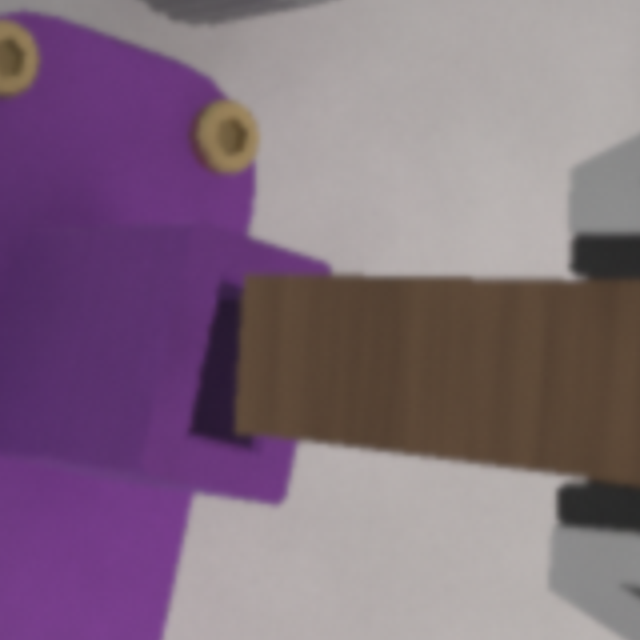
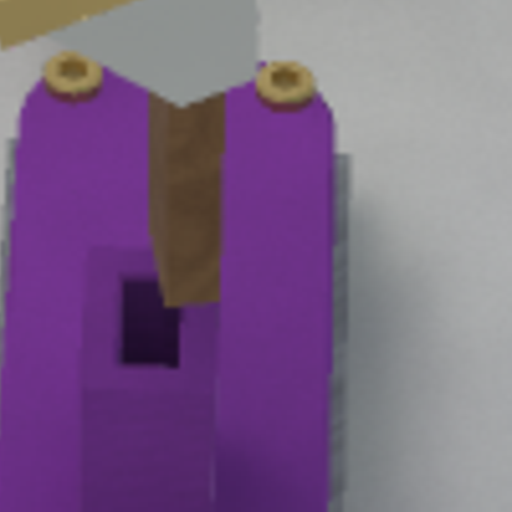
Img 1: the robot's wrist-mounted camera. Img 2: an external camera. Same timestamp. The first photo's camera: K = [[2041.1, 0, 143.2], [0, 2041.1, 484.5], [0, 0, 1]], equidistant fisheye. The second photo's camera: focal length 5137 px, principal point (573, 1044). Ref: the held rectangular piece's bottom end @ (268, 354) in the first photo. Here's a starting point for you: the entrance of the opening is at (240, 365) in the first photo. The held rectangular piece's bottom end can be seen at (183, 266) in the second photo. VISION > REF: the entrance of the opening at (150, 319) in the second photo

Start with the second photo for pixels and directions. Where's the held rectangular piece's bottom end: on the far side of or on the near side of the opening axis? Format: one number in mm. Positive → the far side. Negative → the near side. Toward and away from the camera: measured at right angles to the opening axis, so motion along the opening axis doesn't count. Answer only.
-0.4
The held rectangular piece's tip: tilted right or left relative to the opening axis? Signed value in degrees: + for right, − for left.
0
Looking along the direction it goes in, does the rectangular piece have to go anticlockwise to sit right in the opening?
No
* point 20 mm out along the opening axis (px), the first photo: (414, 375)
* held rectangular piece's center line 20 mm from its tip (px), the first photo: (457, 368)
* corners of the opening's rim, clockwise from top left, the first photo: (224, 280), (287, 299), (255, 450), (191, 433)
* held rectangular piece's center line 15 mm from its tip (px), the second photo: (185, 149)
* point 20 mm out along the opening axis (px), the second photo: (152, 168)
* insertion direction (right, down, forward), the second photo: [-0.07, 0.58, 0.81]
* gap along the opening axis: 7.7 mm
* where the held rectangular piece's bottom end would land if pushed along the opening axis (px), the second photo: (182, 322)
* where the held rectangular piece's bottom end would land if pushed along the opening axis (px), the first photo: (206, 351)
